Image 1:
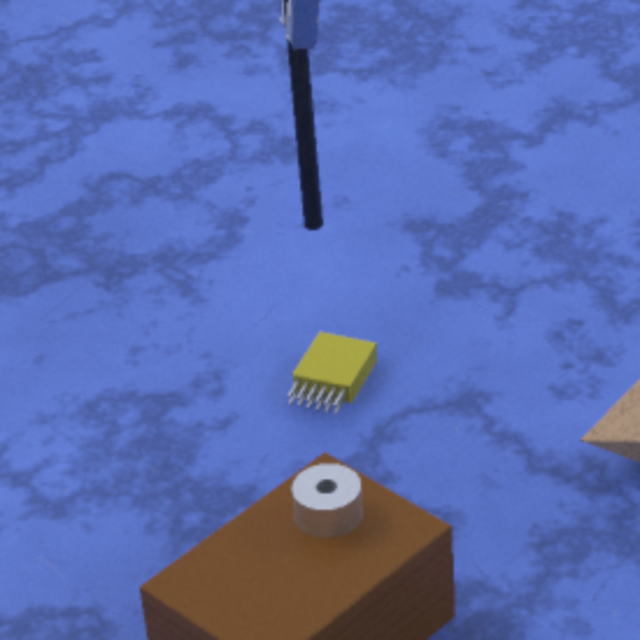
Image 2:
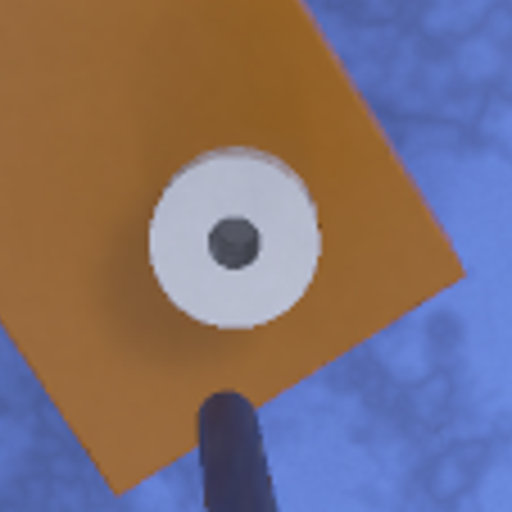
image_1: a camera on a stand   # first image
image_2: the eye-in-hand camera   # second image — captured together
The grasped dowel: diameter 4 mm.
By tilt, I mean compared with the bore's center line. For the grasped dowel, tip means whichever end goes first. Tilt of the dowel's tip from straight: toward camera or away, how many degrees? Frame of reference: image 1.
Toward, 3°
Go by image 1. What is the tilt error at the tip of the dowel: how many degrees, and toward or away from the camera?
3° toward the camera
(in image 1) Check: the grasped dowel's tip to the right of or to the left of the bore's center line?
right
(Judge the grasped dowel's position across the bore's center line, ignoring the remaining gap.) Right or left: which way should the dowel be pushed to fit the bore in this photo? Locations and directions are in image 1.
It should be pushed to the left.
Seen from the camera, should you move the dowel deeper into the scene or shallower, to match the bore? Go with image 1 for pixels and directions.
Shallower
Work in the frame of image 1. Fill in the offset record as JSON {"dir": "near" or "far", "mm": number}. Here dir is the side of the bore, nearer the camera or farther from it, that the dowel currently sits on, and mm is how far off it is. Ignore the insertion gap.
{"dir": "far", "mm": 1.4}
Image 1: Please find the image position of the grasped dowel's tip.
(313, 227)
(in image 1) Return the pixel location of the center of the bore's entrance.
(326, 486)
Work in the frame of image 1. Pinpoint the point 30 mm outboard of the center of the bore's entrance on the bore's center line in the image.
(317, 383)
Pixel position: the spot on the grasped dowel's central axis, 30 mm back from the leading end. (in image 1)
(302, 98)
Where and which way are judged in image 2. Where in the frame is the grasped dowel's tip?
(226, 420)
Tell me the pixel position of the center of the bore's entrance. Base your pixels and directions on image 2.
(234, 243)
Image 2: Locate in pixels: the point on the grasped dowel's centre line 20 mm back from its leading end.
(238, 490)
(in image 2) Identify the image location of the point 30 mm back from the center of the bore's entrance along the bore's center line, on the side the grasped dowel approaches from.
(226, 293)
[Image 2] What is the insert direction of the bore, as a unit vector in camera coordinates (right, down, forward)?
[0.00, -0.27, 0.96]
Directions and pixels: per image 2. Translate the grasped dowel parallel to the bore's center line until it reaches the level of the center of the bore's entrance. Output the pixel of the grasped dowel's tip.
(246, 265)
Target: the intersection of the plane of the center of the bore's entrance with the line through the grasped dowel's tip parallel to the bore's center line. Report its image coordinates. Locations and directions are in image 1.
(334, 481)
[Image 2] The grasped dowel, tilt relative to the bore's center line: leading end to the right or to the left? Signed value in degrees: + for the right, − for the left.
-3
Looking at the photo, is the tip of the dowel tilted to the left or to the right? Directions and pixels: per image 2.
To the left.
